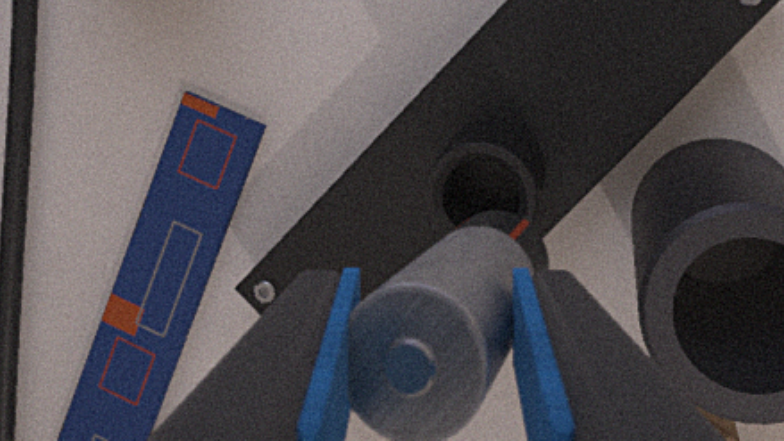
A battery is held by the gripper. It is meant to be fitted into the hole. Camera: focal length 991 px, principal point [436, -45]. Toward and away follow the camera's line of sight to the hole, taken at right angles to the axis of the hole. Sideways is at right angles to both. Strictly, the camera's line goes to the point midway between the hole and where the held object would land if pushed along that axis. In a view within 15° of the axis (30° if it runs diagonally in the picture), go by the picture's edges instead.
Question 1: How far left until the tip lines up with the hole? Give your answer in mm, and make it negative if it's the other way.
+6.5
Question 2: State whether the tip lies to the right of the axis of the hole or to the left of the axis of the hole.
right
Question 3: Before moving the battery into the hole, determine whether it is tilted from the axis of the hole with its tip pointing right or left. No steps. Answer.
right
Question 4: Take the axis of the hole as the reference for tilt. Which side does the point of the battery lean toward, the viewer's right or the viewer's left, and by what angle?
The viewer's right, 6°
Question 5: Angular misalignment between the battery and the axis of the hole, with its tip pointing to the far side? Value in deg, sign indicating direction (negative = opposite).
+6
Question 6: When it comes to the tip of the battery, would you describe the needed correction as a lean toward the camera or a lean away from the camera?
Toward
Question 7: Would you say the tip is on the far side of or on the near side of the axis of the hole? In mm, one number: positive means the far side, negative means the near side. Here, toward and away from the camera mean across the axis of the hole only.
-7.7
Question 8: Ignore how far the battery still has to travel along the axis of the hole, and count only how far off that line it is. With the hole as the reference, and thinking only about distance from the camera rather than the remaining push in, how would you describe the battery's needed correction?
Further from the camera
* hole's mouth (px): [479, 200]
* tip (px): [498, 262]
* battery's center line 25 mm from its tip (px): [464, 302]
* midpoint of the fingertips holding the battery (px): [436, 315]
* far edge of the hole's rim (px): [465, 236]
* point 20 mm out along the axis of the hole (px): [464, 232]
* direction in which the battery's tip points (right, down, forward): [0.22, 0.11, 0.97]
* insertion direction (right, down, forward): [0.17, -0.03, 0.99]
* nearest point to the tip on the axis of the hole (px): [436, 292]
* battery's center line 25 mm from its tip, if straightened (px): [474, 334]
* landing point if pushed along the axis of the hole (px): [526, 177]
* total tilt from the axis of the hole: 9°
